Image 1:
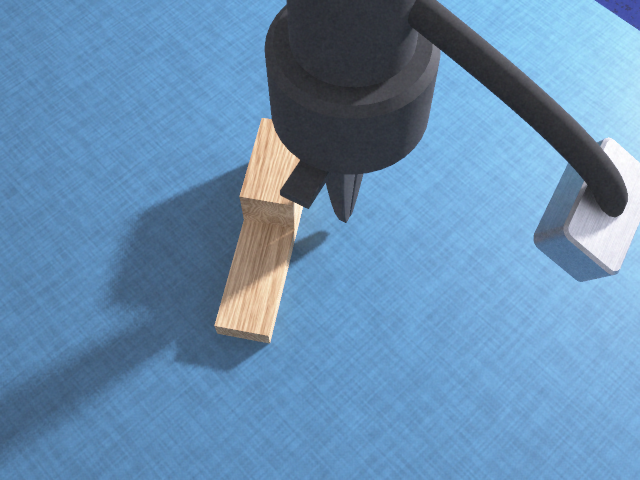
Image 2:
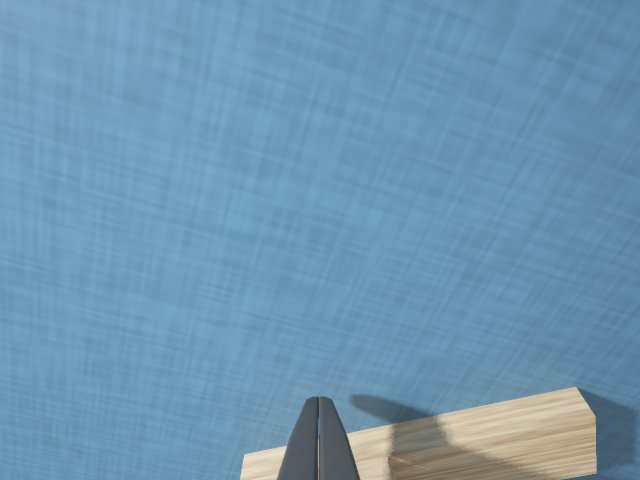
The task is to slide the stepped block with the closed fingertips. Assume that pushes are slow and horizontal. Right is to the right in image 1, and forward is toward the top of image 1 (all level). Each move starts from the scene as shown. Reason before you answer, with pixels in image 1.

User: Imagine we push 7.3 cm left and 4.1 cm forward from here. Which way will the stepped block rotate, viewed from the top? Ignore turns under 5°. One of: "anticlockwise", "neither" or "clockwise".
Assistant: Center of mass: [272, 206]
Path: [345, 217] to [231, 162]
Looking along the push, its line passes 1.9 cm right of the center of mass.
Pushing on the right turns it counterclockwise.
Answer: anticlockwise

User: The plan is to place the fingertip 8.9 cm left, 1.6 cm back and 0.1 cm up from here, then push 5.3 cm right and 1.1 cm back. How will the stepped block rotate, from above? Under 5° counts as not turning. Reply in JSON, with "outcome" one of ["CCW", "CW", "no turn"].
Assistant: Center of mass: [272, 206]
Path: [201, 239] to [286, 254]
Looking along the push, its line passes 2.7 cm right of the center of mass.
Pushing on the right turns it counterclockwise.
Answer: {"outcome": "CCW"}
